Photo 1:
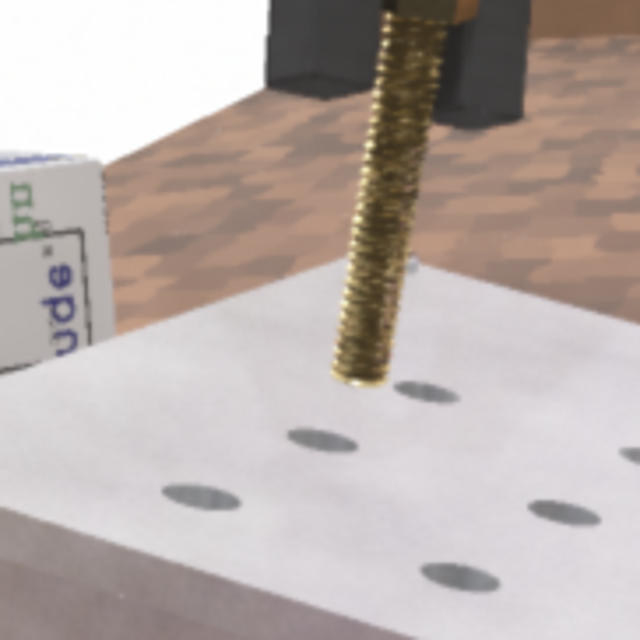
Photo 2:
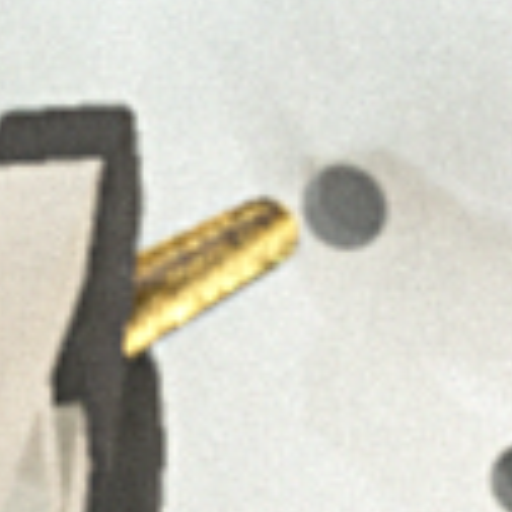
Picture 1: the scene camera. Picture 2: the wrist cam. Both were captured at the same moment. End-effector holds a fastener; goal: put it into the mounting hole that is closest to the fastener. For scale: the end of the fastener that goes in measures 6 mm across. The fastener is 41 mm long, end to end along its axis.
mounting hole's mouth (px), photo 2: (343, 207)
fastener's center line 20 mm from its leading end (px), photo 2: (154, 291)
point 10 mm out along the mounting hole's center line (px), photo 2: (304, 239)

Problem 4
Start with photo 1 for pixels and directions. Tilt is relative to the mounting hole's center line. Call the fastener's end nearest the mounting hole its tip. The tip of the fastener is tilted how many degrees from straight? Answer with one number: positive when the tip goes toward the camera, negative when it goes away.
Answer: -4°

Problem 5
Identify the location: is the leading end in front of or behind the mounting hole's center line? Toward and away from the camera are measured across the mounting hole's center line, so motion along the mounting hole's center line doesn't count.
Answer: in front

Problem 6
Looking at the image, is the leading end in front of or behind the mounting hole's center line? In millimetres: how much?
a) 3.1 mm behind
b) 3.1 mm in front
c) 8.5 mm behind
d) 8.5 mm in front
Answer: b
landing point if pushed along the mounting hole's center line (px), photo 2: (298, 207)
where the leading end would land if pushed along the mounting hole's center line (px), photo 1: (344, 454)
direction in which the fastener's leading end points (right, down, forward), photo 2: [0.38, -0.14, 0.91]
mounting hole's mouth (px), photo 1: (322, 440)
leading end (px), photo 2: (266, 231)
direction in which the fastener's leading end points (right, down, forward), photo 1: [-0.15, 0.87, 0.46]
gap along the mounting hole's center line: 7.8 mm
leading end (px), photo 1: (358, 378)
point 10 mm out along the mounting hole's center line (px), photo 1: (340, 344)
